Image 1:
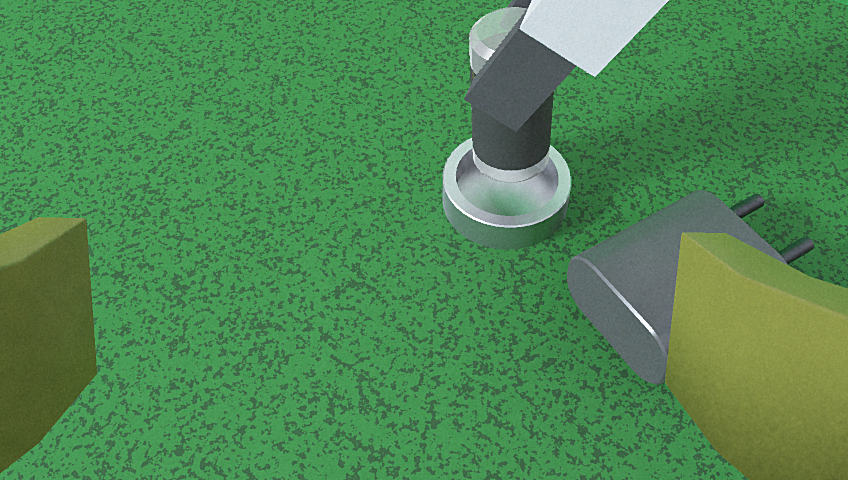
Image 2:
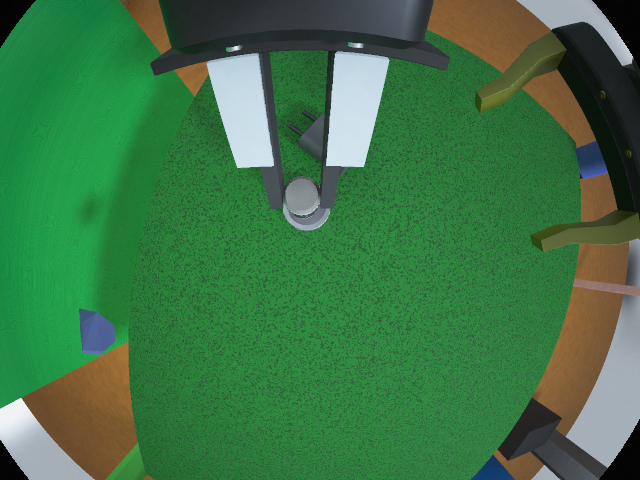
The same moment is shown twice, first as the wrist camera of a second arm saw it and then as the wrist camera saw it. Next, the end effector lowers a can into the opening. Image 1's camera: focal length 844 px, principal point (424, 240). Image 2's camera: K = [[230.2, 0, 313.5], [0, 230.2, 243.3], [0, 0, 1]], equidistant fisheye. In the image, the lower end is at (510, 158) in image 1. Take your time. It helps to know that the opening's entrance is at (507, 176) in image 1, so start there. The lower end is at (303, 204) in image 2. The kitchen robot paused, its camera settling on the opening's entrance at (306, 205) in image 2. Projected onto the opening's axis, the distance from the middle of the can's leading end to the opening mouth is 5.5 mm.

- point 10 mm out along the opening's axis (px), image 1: (509, 153)
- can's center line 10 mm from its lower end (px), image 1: (511, 135)
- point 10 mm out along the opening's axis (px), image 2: (306, 203)
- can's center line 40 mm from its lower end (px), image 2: (301, 196)
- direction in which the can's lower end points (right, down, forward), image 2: [-0.02, -0.05, 1.00]
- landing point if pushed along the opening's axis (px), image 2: (303, 205)
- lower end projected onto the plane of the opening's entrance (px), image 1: (509, 171)
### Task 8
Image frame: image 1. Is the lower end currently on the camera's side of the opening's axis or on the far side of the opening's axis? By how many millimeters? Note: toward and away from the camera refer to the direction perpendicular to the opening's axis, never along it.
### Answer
far side, 2.1 mm
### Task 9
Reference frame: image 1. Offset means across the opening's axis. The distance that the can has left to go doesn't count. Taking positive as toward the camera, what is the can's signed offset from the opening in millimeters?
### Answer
-2.1 mm
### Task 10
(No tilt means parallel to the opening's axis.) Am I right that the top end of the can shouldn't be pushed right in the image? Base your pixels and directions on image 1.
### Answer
No
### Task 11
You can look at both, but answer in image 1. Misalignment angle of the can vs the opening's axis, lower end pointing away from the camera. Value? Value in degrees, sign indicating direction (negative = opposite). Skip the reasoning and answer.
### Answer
-0.1
